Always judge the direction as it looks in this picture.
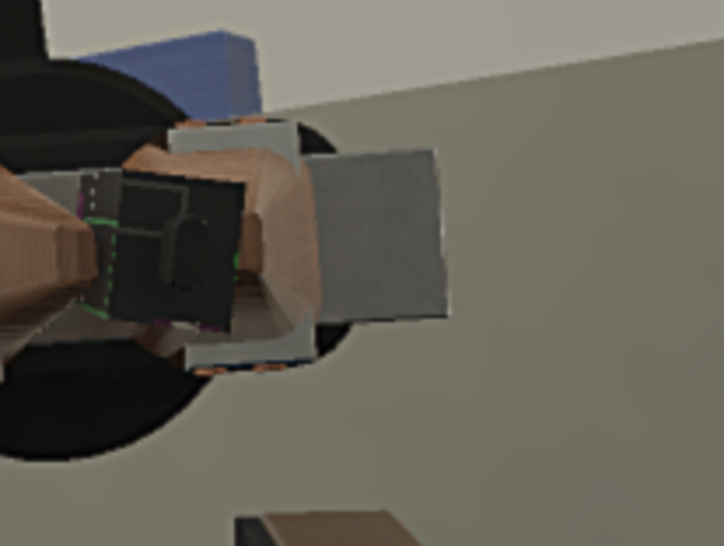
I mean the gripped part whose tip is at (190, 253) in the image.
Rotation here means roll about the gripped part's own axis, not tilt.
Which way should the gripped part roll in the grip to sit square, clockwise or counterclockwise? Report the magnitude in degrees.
Counterclockwise, 11°
